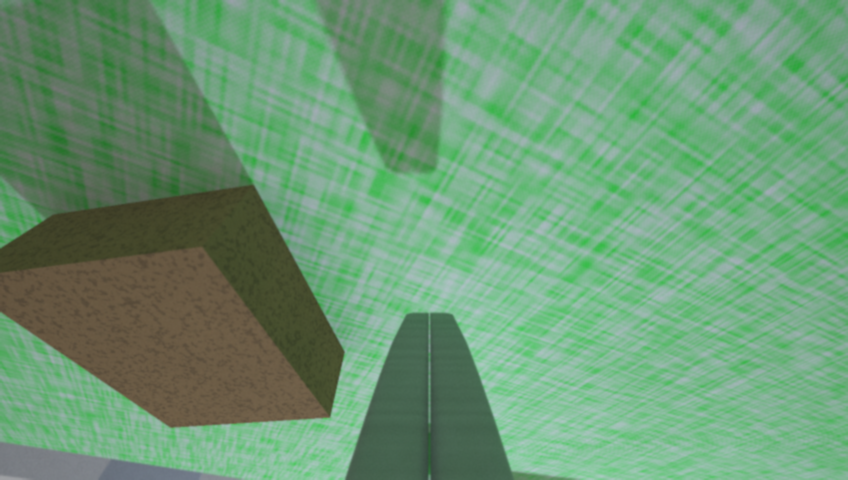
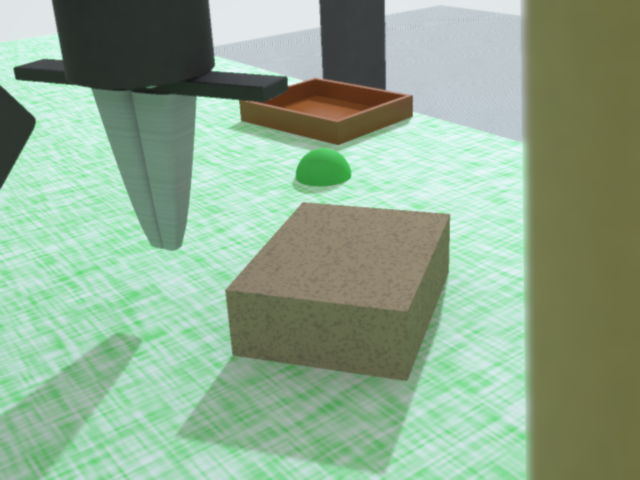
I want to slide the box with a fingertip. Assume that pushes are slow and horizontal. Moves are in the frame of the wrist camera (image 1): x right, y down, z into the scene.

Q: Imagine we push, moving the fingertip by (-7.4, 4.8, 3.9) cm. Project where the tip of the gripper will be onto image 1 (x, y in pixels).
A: (256, 405)

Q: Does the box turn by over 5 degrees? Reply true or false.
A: true

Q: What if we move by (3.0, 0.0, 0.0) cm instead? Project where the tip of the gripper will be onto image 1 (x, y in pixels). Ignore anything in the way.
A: (525, 316)

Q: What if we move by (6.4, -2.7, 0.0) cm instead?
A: (634, 228)

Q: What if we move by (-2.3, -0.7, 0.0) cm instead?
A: (355, 293)

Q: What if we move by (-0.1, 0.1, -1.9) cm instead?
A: (427, 336)

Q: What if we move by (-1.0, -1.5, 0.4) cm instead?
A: (398, 268)

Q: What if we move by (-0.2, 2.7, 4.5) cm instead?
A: (423, 352)
